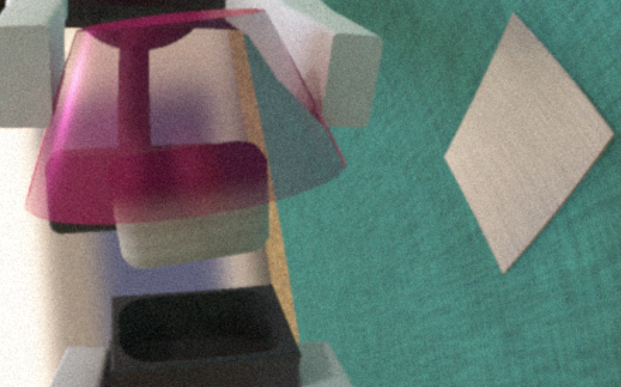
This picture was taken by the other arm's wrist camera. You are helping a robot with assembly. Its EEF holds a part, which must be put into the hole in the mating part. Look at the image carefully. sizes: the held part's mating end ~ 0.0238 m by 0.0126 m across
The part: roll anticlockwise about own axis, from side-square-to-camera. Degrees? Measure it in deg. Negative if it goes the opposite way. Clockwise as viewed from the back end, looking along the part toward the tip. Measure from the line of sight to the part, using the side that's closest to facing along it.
+5.5
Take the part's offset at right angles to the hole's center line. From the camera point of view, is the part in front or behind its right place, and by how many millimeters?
Behind, 6.9 mm
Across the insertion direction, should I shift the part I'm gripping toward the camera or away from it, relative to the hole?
I should shift it toward the camera.
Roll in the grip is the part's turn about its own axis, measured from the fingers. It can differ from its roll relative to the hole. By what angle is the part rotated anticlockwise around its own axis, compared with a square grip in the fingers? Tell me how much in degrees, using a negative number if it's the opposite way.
-0.3
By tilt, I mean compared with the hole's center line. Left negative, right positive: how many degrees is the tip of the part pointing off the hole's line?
5.5°
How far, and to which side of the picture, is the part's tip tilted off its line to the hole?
5.5° to the right
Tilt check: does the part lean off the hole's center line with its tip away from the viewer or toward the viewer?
Toward
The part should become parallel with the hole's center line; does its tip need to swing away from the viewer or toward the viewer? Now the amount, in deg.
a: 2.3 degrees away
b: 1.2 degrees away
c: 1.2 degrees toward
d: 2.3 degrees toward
a
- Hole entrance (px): (200, 323)
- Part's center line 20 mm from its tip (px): (182, 125)
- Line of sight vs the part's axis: 59.2 degrees
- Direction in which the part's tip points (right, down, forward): [0.09, 0.90, 0.42]
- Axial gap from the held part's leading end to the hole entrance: 12.0 mm
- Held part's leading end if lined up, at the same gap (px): (201, 266)
